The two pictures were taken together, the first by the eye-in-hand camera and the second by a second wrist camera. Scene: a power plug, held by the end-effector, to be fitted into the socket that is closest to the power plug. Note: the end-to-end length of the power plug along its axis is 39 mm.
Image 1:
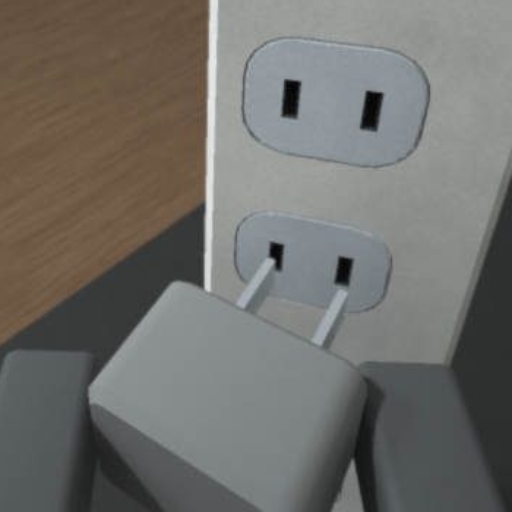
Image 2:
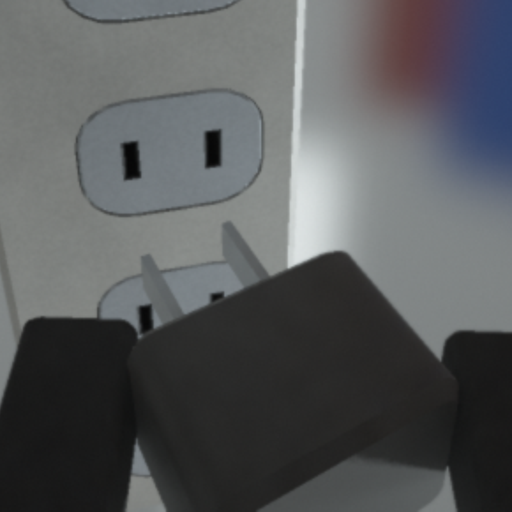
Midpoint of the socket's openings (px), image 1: [309, 264]
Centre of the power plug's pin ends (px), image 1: [305, 285]
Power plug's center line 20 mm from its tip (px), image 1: [251, 378]
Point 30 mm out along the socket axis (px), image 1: [286, 409]
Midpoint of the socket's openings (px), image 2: [172, 155]
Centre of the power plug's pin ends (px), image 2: [186, 252]
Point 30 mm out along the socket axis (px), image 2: [208, 321]
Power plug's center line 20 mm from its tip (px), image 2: [254, 363]
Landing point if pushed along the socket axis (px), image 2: [173, 192]
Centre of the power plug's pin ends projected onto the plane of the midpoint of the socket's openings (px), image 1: [313, 234]
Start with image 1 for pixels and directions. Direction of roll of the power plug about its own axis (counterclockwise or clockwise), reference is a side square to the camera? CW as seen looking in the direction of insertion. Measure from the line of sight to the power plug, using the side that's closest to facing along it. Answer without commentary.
Counterclockwise
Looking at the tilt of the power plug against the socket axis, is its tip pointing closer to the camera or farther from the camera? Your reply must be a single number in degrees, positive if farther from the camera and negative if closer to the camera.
-1
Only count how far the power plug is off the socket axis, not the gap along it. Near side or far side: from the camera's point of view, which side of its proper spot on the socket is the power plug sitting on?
Near side
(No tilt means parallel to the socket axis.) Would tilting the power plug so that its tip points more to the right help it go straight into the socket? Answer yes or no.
no
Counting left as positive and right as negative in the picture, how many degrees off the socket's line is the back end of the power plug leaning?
16°
